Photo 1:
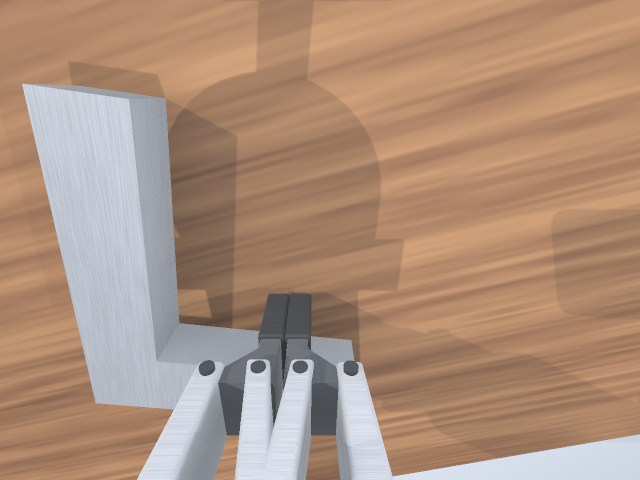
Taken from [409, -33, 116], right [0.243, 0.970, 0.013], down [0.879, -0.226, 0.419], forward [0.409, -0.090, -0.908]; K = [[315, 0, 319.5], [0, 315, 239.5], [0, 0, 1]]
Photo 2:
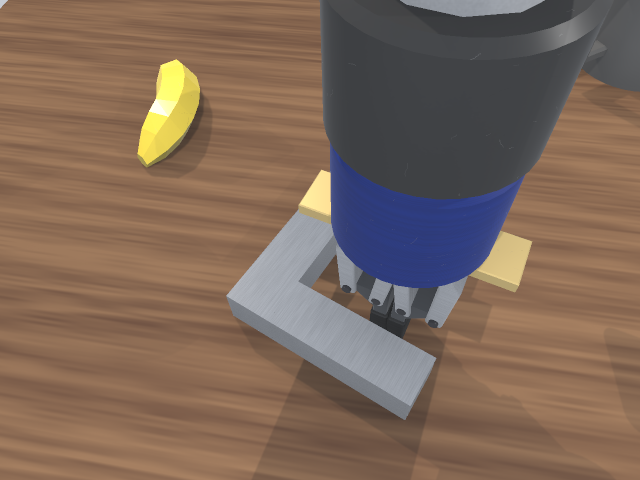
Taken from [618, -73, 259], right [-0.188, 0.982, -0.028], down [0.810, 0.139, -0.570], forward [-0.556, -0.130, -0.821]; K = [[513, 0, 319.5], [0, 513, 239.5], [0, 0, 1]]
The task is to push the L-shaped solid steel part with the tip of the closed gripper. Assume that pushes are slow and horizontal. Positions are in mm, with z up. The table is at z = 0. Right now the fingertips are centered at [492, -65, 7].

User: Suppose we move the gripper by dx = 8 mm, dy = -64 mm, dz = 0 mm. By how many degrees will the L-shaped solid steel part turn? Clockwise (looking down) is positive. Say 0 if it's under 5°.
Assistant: 36

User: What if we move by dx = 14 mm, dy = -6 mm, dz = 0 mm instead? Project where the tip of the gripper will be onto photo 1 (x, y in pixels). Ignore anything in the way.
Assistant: [285, 344]

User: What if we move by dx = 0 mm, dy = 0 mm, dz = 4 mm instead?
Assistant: [289, 324]
